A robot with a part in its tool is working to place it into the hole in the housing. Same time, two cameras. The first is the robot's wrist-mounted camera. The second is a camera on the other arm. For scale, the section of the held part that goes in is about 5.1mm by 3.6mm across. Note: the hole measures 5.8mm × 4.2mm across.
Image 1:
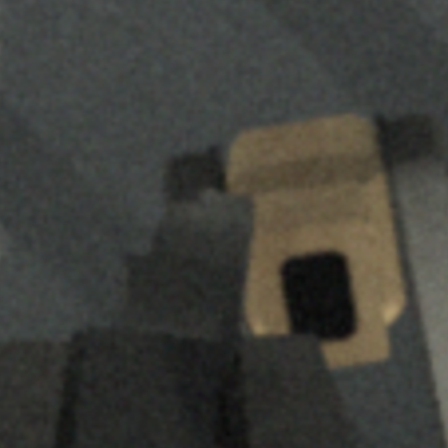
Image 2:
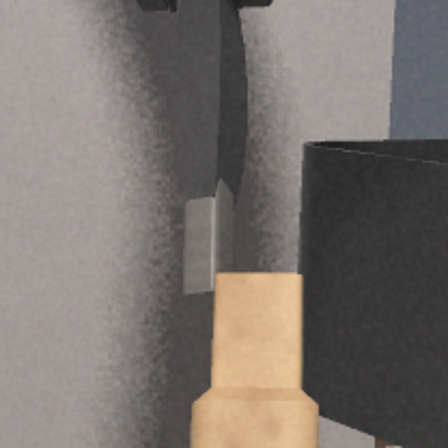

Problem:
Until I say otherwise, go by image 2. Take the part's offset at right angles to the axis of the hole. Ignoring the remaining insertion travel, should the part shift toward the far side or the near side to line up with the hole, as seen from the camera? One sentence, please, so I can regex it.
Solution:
It should shift toward the near side.
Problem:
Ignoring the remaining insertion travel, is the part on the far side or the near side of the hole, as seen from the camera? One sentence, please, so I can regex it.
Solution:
It is on the far side.
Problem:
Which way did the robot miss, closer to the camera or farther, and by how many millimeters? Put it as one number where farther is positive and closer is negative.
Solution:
+5 mm
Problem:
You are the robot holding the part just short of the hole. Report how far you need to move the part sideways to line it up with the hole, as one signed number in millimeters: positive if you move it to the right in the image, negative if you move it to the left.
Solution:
+5 mm
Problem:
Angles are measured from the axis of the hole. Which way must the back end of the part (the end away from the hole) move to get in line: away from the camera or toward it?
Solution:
Toward it
